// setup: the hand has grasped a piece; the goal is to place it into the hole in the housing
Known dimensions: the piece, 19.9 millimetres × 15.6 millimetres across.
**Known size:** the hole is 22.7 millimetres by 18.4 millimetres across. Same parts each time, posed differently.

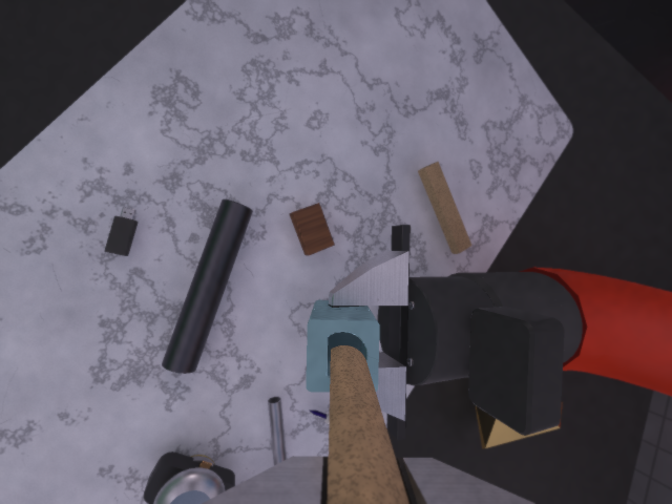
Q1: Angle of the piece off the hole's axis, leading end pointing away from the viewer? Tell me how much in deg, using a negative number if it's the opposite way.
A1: 0

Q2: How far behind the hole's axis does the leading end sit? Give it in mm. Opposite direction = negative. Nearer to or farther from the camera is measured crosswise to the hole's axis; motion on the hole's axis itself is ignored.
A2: 0.0

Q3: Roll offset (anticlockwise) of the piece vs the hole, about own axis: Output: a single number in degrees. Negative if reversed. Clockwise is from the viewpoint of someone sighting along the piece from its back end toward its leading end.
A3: 0

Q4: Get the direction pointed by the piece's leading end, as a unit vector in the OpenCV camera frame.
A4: [-0.01, -0.01, 1.00]

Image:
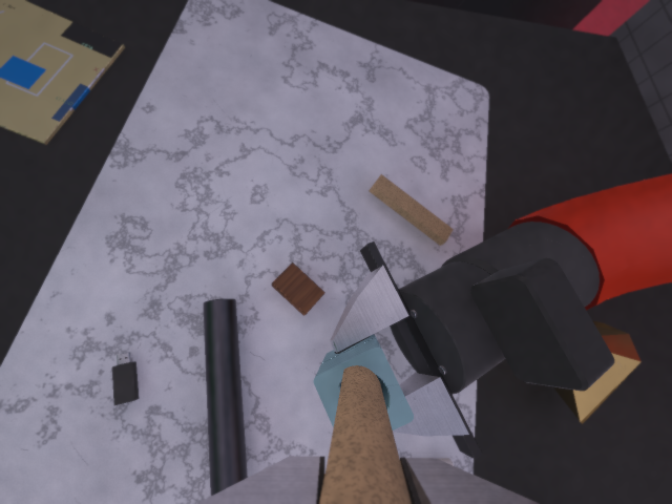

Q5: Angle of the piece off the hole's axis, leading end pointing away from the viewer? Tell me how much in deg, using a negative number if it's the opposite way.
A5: 0

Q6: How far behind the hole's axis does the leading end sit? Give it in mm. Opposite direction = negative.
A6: -5.4

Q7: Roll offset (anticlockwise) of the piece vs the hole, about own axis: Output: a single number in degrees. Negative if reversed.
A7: -27

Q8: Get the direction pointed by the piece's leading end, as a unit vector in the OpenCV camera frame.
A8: [0.07, 0.14, 0.99]

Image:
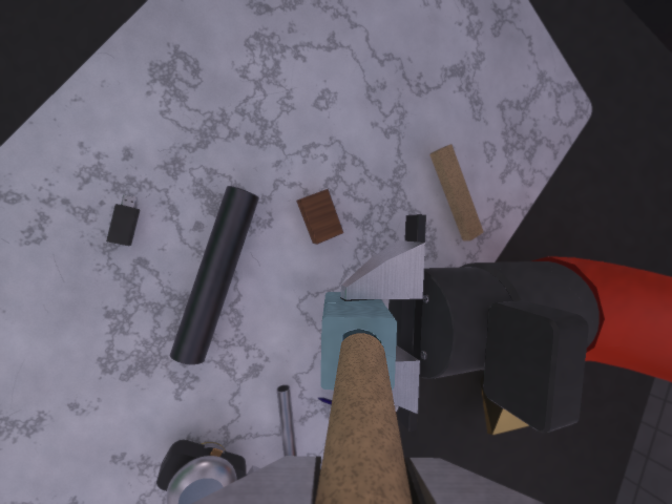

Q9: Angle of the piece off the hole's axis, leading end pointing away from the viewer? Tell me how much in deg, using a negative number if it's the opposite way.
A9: -1

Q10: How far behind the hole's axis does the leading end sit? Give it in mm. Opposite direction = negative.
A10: -3.5

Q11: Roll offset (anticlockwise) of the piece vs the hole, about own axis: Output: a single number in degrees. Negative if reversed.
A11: +23

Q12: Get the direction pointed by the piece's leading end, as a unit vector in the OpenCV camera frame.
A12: [0.08, -0.11, 0.99]

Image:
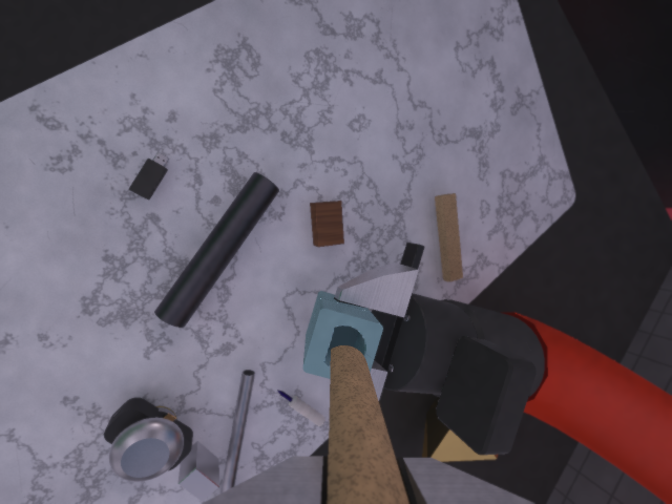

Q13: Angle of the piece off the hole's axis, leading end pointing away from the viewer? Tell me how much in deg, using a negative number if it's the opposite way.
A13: +2

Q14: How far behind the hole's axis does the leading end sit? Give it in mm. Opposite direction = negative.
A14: -1.3

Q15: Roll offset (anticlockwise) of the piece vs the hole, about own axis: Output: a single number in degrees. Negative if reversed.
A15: +16

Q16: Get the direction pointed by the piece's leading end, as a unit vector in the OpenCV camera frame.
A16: [-0.01, -0.01, 1.00]

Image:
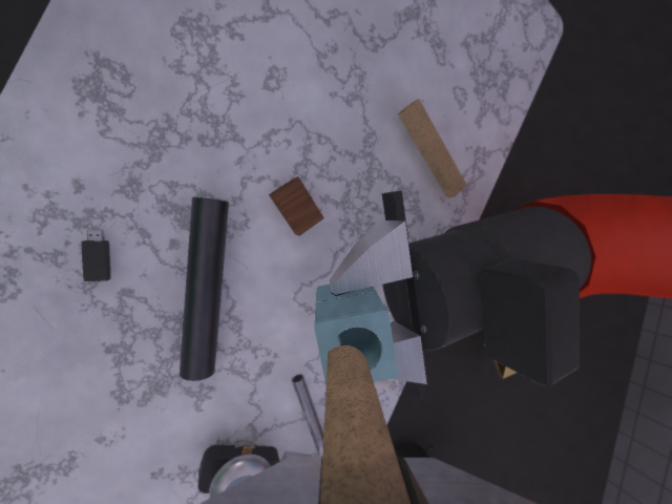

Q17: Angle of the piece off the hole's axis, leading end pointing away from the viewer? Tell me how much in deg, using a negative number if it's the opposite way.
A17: +10

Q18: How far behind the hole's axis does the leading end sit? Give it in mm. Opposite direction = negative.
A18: +0.7

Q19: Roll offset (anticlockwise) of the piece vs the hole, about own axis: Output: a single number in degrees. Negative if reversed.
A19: 0

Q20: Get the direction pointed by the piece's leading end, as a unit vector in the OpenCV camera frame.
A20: [-0.01, -0.01, 1.00]

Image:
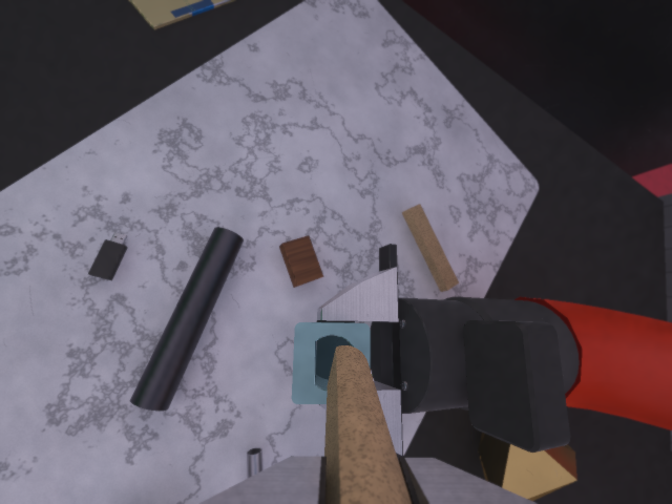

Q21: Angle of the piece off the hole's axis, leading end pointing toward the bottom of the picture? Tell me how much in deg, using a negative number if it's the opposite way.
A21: -14

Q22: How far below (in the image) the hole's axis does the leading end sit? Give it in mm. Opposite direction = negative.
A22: +1.9

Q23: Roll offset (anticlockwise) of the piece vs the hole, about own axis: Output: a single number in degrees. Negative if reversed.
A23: -12

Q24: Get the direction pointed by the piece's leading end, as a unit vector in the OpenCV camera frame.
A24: [-0.01, -0.01, 1.00]

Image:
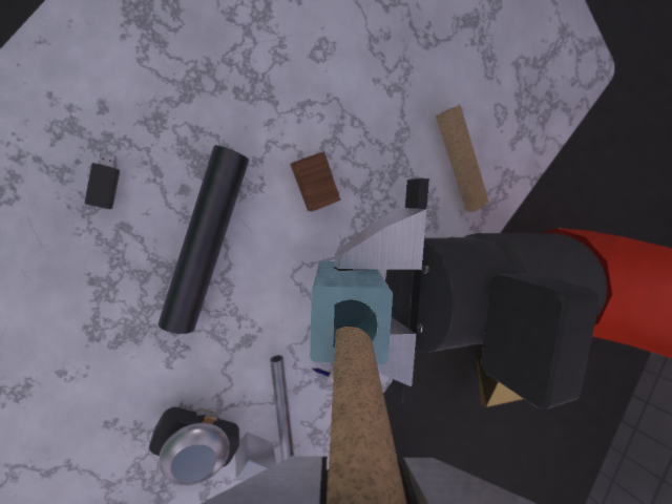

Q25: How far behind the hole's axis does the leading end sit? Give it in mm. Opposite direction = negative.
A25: +8.3

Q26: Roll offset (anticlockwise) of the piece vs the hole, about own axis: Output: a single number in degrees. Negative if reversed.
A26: +1

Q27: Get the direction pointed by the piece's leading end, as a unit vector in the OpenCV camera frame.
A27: [0.02, -0.16, 0.99]
